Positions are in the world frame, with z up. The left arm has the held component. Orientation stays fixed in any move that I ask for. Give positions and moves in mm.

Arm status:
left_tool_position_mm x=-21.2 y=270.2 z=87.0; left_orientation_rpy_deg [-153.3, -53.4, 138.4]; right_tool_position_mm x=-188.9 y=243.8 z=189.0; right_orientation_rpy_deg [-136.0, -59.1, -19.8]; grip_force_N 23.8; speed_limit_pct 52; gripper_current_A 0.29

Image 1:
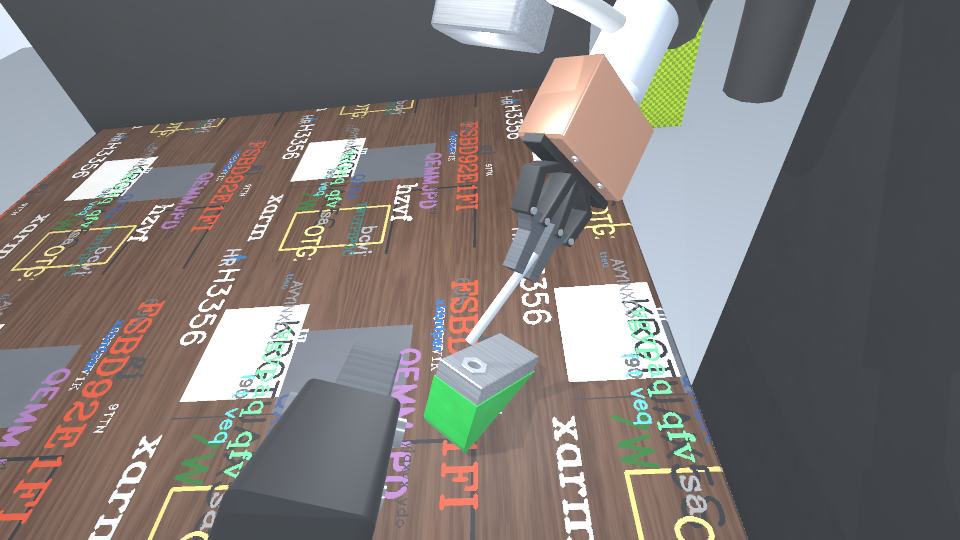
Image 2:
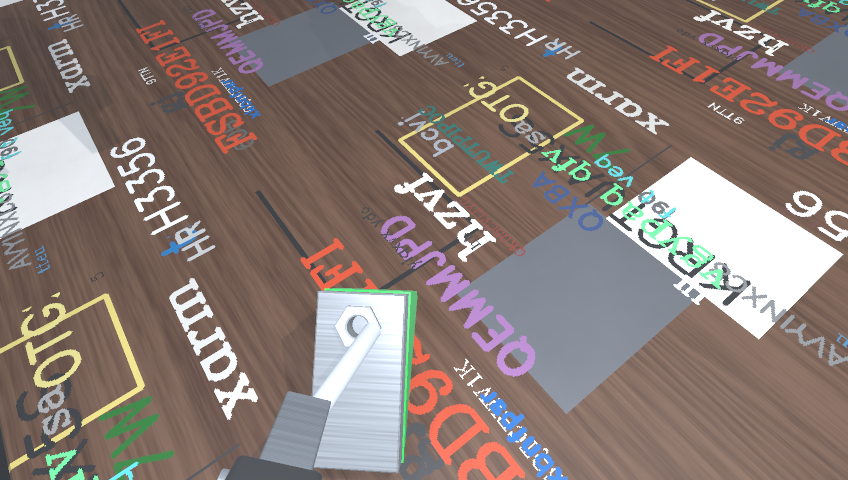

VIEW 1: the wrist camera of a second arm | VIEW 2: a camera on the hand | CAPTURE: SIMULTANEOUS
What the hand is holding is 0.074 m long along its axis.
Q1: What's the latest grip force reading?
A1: 23.8 N
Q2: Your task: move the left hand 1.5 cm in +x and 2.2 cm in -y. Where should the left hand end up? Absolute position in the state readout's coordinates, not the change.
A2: x=-6.2 y=248.2 z=87.0
